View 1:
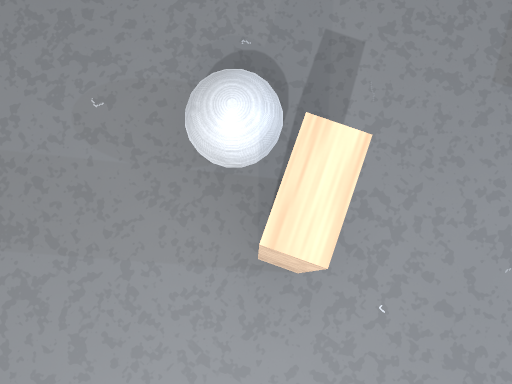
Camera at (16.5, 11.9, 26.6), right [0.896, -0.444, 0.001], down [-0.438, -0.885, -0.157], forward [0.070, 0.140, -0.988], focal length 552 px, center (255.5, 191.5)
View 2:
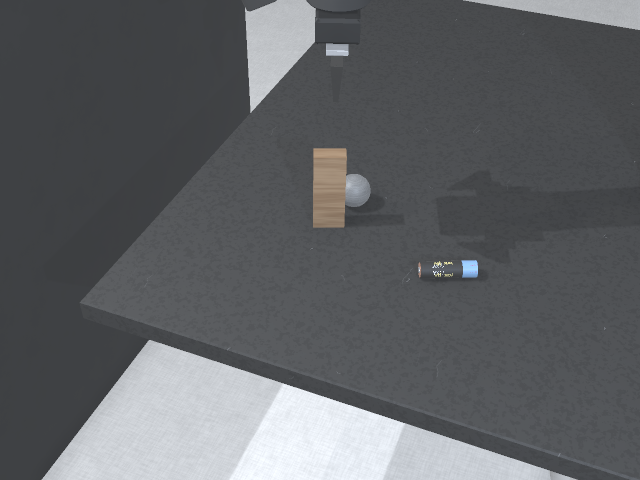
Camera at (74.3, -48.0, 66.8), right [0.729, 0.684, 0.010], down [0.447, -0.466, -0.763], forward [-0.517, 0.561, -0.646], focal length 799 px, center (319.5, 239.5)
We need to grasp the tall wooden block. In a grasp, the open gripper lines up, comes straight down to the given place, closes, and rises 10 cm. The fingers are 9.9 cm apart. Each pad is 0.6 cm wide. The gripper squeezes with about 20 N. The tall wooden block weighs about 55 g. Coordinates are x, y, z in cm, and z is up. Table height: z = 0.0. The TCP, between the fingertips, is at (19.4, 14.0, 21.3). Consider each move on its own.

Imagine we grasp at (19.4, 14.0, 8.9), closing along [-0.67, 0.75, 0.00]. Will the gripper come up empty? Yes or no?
No

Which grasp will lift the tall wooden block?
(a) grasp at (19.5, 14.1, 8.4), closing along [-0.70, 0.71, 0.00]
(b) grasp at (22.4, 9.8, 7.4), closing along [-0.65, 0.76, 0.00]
(a)

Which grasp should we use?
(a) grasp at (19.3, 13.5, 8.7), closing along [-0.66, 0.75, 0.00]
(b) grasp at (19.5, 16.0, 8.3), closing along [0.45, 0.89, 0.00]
(a)

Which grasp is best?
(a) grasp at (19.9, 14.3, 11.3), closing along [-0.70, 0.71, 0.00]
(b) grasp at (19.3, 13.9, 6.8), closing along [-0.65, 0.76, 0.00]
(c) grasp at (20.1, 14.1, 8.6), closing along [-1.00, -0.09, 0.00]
(b)

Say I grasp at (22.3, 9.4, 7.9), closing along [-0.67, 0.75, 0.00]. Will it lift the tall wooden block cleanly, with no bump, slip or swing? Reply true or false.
false

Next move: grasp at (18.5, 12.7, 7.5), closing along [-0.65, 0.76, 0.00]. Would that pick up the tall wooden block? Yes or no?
Yes

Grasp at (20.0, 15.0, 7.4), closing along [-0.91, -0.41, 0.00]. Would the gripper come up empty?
Yes

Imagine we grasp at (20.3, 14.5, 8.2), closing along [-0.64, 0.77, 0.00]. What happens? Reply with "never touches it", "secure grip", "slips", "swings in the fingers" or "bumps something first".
secure grip
